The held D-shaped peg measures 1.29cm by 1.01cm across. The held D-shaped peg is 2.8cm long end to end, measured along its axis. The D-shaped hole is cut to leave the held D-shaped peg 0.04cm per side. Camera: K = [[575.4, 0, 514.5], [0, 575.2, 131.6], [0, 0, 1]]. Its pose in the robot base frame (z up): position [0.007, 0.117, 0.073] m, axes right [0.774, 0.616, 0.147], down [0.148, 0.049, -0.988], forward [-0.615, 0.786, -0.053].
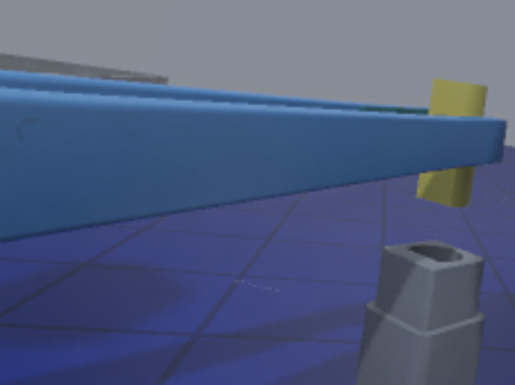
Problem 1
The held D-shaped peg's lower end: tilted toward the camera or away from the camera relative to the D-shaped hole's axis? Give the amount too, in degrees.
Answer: 0 degrees
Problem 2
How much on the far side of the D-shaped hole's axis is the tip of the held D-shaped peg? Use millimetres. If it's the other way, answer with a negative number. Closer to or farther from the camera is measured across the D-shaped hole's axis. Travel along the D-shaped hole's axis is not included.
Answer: +0.2
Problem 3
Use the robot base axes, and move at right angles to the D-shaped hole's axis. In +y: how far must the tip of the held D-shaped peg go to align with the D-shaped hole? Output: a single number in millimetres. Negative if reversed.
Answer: -0.3
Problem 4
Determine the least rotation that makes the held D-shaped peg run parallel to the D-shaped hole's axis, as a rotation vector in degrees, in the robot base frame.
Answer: [0, -1, 0]
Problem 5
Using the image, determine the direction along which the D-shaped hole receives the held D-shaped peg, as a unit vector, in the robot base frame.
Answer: [0.00, 0.00, -1.00]
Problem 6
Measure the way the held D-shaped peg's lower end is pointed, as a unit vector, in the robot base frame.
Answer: [-0.01, 0.00, -1.00]
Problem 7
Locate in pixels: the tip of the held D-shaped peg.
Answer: (443, 200)
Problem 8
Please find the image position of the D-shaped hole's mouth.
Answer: (434, 252)
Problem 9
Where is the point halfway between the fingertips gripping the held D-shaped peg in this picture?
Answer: (466, 134)
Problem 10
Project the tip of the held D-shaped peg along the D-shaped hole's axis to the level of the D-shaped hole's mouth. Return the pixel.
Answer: (435, 252)
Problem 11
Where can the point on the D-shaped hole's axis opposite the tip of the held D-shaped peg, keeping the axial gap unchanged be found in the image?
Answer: (442, 200)
